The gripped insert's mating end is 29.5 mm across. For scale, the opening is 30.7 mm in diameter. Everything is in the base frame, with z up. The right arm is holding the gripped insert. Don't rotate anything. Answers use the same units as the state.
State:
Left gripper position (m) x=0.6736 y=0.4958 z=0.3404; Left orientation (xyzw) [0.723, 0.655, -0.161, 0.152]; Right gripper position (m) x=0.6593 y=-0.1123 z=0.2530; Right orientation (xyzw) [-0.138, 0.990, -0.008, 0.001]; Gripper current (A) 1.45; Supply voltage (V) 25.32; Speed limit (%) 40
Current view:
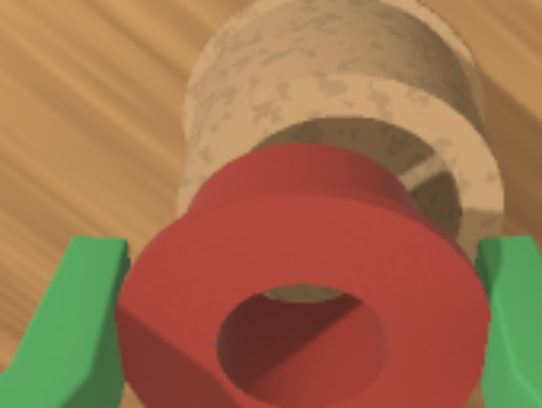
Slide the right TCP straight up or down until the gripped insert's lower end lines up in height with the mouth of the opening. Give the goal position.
x=0.6593 y=-0.1123 z=0.2476

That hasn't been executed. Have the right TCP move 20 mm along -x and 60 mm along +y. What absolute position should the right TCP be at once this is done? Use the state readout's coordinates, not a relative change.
x=0.6393 y=-0.0523 z=0.2530

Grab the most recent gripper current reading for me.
1.45 A
